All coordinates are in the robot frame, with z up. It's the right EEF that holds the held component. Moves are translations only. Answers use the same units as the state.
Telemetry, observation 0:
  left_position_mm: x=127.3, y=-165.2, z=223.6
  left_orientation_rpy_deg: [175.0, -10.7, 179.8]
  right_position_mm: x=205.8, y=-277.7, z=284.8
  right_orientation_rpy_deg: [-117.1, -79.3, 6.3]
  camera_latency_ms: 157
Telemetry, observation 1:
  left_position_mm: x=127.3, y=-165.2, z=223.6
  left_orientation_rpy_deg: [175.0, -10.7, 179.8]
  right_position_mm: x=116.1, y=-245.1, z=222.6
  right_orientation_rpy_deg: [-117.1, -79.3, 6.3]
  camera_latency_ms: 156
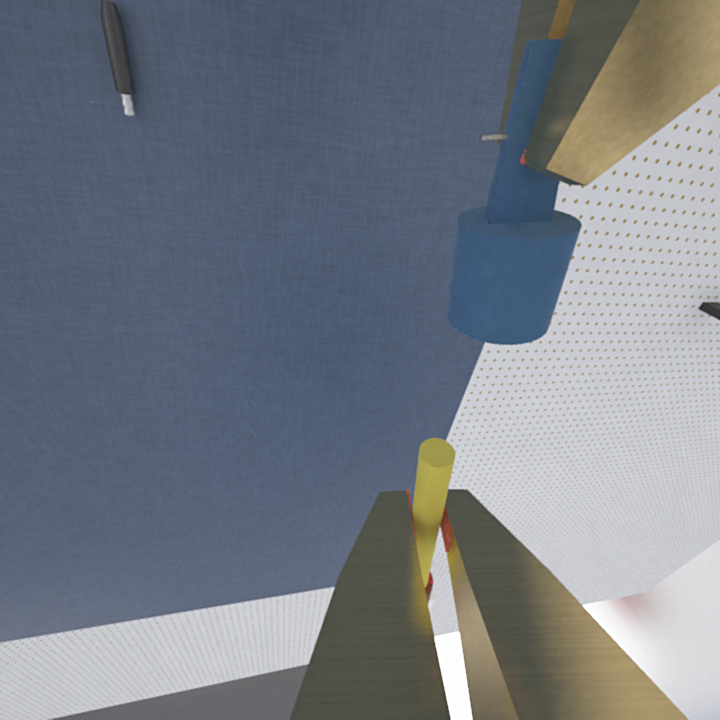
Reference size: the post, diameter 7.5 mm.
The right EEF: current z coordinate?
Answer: 222.6 mm
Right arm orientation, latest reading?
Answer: [-117.1, -79.3, 6.3]
